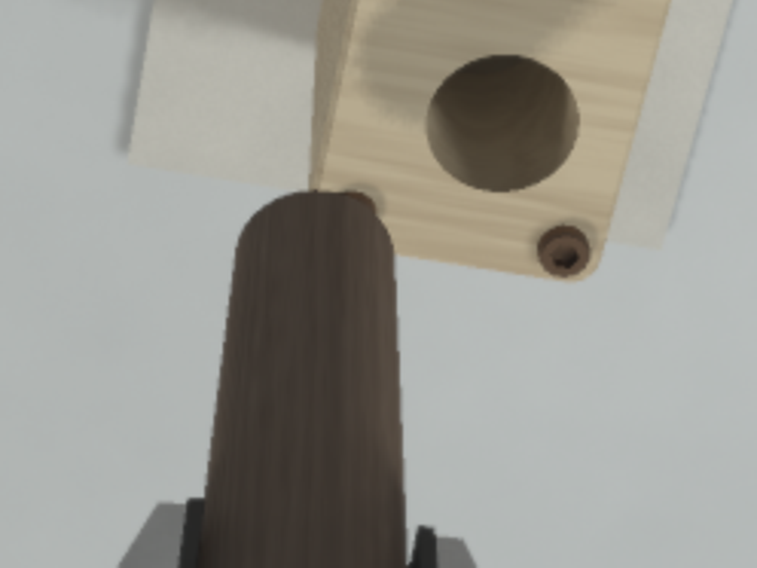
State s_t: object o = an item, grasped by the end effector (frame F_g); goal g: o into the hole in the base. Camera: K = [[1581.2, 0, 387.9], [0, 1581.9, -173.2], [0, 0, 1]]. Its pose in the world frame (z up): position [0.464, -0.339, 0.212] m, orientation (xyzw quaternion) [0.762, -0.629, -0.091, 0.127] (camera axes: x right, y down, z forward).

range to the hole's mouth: 20.3 cm

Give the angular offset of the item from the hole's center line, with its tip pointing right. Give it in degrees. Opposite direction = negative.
0
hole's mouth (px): [502, 124]

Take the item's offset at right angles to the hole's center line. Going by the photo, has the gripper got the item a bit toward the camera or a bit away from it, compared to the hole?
A bit away from the camera, 4.5 mm.

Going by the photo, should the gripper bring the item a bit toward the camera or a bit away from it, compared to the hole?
A bit toward the camera, 4.5 mm.
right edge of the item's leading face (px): [394, 255]

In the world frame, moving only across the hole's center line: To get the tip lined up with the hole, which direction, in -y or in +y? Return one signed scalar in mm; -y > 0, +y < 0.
21.6
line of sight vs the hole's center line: 29°

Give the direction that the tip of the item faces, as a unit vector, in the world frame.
[0.00, 0.00, -1.00]
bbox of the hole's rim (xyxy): [425, 54, 579, 192]

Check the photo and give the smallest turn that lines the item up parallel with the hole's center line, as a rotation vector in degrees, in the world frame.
[0, 0, 0]
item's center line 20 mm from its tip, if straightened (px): [310, 371]
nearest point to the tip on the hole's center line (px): [518, 212]
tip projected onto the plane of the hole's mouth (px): [318, 168]
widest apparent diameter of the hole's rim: 154 px
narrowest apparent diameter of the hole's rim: 136 px
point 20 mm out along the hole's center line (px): [518, 210]
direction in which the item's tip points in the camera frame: [-0.02, -0.31, 0.95]
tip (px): [314, 260]
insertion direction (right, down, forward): [-0.02, -0.31, 0.95]

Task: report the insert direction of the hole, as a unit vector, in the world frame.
[0.00, 0.00, -1.00]
